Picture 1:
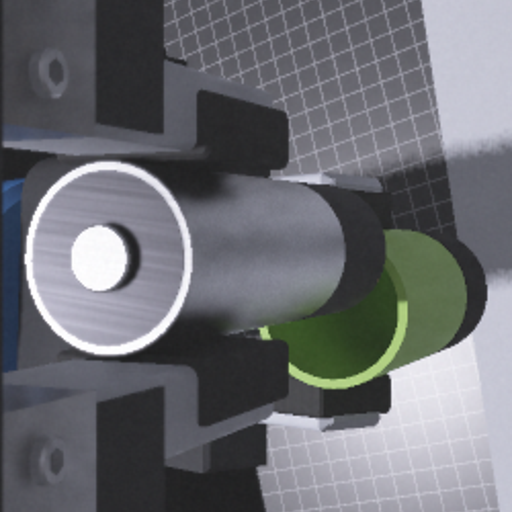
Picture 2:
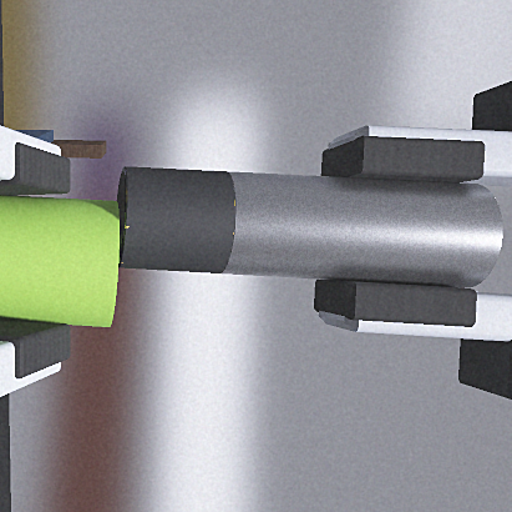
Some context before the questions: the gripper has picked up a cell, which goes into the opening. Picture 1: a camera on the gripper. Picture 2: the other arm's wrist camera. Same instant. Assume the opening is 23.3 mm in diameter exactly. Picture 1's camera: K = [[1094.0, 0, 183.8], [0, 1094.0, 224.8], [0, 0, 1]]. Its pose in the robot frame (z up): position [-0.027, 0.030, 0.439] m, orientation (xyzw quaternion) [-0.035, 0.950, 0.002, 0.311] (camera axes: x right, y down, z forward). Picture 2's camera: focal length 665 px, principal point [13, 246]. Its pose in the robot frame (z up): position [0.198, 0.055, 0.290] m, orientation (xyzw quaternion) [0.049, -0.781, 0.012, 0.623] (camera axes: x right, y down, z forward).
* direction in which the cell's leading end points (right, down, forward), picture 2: [-1.00, -0.06, 0.06]
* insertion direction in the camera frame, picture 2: [-1.00, -0.06, 0.06]
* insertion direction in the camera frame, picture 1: [0.45, 0.01, 0.89]
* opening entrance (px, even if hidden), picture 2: [112, 263]
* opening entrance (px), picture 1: [329, 308]
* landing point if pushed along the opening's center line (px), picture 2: [115, 216]
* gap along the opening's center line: 0.9 mm
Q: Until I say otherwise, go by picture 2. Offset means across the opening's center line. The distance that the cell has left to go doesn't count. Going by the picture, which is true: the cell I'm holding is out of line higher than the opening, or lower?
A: higher
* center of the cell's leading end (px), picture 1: [324, 249]
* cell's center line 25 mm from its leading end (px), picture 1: [266, 251]
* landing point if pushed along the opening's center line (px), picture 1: [326, 249]
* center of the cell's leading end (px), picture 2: [119, 217]
